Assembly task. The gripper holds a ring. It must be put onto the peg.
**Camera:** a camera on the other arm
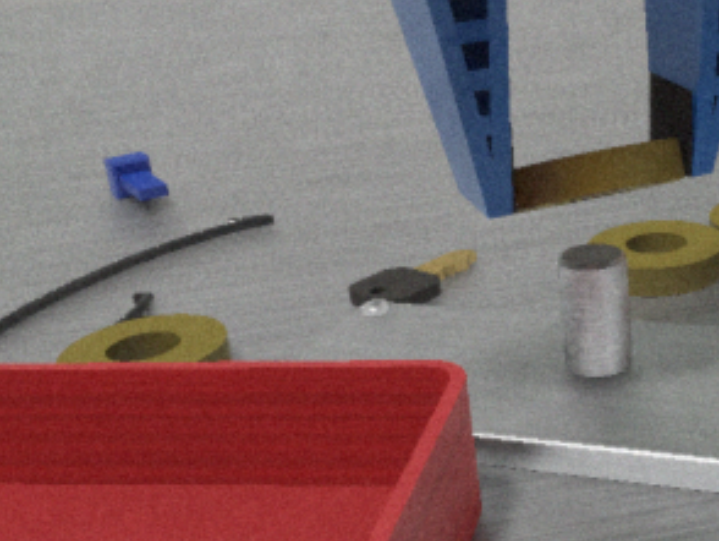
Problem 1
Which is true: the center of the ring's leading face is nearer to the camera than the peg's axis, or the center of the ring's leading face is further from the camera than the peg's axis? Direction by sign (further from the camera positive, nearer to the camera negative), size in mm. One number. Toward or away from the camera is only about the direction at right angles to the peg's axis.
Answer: 0
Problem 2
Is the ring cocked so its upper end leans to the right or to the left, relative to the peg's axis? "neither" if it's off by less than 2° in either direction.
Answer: Left
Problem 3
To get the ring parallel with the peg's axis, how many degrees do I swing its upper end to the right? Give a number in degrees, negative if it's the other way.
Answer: 7
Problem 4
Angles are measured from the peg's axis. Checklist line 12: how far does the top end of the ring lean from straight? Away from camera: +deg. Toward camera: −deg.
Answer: 19°
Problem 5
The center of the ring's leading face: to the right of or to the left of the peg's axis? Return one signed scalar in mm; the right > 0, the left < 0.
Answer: 1
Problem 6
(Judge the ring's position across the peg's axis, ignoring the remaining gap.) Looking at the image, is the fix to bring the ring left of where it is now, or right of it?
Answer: The fix is to bring it left.
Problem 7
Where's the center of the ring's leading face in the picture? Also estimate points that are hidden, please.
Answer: [593, 197]
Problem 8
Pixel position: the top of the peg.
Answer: [591, 253]
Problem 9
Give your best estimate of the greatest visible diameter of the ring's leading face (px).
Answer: 187
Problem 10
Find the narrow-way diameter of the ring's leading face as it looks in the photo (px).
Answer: 4
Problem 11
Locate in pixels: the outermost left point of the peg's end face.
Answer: [560, 256]
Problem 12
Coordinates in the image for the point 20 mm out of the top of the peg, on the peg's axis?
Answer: [584, 152]
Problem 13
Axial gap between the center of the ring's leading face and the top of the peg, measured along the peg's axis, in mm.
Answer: 11 mm
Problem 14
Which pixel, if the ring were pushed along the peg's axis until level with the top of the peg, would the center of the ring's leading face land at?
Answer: [597, 252]
